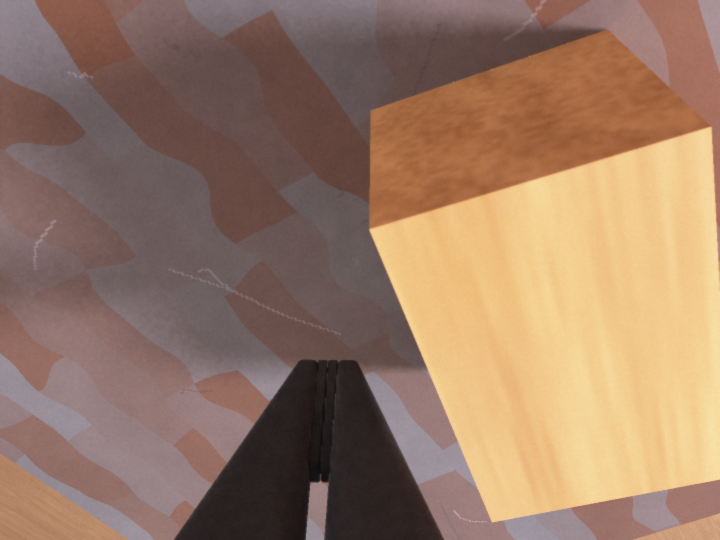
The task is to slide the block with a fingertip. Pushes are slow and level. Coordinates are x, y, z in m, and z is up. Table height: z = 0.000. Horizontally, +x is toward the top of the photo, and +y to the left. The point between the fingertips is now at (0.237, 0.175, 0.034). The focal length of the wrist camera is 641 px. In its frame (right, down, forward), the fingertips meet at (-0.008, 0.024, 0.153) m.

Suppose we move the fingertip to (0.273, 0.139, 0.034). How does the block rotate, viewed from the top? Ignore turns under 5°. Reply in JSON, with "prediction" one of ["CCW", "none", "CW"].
{"prediction": "CW"}

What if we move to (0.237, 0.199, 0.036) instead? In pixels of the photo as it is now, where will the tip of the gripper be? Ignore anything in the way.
(228, 374)

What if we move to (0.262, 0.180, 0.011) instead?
(310, 228)

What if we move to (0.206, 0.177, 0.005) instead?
(330, 377)
